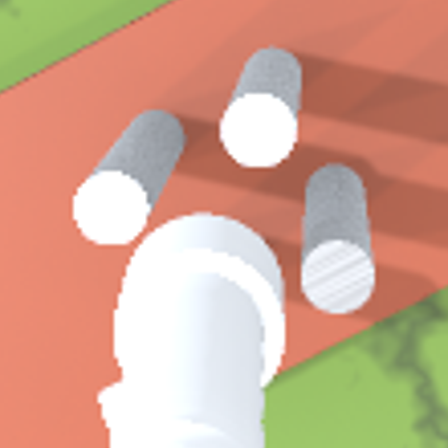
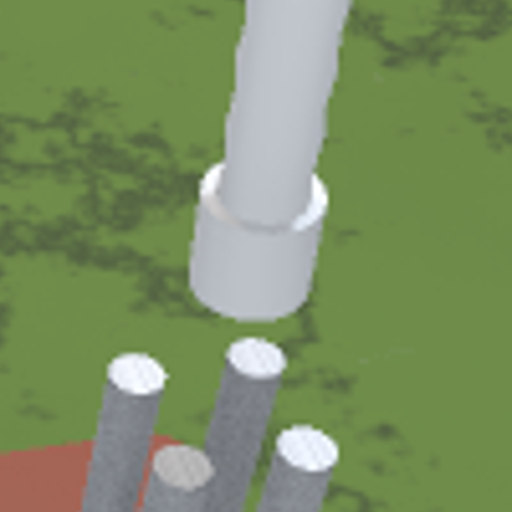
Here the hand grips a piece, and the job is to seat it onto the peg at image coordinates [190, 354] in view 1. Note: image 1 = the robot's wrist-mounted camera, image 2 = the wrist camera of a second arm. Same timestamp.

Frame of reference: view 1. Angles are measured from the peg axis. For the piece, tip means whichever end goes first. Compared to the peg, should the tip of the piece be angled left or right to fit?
Right.
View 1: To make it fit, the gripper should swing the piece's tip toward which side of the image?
Right
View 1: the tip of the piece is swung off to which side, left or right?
left
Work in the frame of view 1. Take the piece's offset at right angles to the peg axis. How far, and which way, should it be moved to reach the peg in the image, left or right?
3 mm left
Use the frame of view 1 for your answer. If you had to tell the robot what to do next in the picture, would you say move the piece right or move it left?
I'd say move it left.
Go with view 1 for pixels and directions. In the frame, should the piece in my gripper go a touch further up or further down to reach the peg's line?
down
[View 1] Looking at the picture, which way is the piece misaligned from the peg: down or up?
Up
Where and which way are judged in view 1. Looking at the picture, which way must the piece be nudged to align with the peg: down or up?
Down
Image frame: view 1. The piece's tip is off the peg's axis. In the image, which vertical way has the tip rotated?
Up
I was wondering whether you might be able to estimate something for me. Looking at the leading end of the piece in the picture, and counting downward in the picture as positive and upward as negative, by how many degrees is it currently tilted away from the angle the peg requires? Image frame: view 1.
-3°
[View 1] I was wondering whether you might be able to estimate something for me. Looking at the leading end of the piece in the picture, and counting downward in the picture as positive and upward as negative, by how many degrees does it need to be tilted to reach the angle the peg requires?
+3°
